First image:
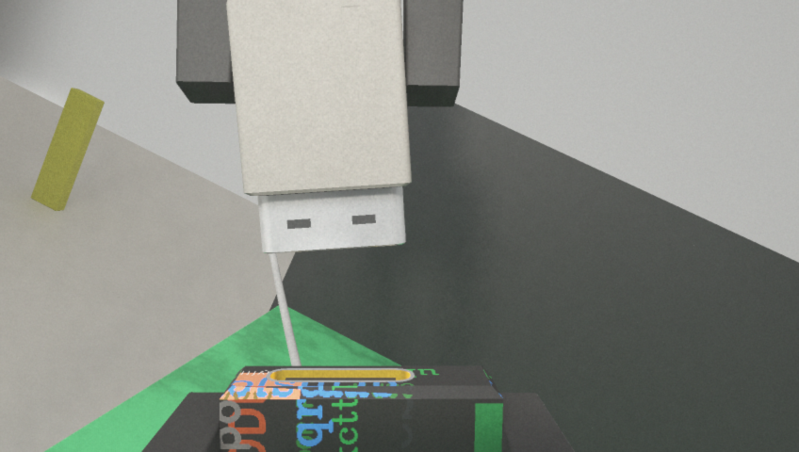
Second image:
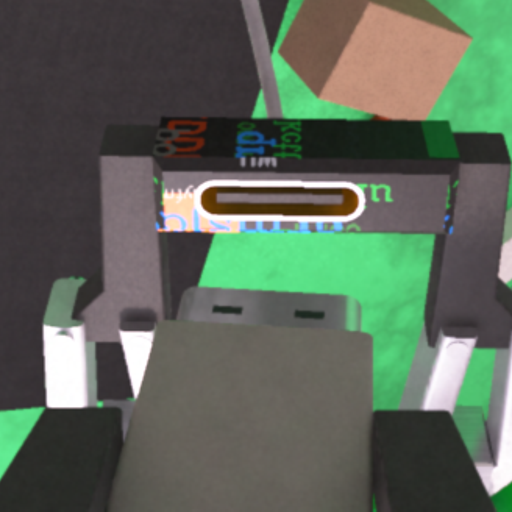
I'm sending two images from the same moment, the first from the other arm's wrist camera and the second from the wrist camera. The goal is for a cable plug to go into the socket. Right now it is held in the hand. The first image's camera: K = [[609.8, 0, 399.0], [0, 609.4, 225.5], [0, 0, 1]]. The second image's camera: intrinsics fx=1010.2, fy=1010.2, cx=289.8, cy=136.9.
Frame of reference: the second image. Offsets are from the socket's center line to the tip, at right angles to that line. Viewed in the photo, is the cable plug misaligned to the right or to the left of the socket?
Left
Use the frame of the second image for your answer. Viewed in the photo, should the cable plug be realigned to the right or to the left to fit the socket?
Right
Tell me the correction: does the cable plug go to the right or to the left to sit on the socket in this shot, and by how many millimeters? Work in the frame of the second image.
To the right, 1.0 millimeters
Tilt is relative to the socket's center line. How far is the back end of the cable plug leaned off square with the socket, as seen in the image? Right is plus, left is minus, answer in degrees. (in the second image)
-4°
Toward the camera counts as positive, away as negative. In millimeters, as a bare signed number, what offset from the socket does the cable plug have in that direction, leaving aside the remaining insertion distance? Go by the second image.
-1.9
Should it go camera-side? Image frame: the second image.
Yes.
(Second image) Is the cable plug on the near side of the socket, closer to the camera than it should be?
No
